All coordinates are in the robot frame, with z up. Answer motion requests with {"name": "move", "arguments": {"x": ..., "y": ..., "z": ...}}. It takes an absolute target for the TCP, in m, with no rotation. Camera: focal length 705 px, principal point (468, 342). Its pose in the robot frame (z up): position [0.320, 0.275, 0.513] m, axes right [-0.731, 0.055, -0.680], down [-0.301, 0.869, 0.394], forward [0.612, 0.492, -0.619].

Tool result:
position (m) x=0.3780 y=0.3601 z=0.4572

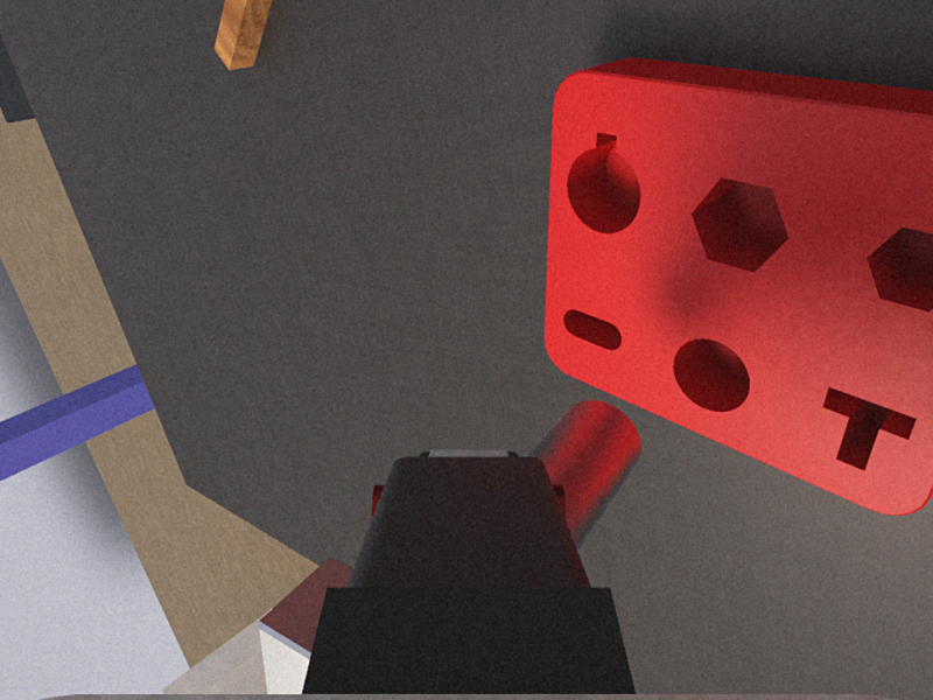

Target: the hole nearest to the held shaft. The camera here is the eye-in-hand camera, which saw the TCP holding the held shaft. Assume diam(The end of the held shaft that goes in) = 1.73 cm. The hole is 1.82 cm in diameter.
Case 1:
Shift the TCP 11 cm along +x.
{"name": "move", "arguments": {"x": 0.4880, "y": 0.3601, "z": 0.4572}}
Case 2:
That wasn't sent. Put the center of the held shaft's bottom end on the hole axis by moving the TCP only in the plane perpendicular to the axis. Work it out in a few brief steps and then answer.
Now at x=0.3780 y=0.3601 z=0.4572
Move by x=-0.0069 y=-0.0009 z=0.0000
x: 0.3780 - 0.0069 = 0.3711
y: 0.3601 - 0.0009 = 0.3592
z: 0.4572 + 0.0000 = 0.4572
Answer: {"name": "move", "arguments": {"x": 0.3711, "y": 0.3592, "z": 0.4572}}
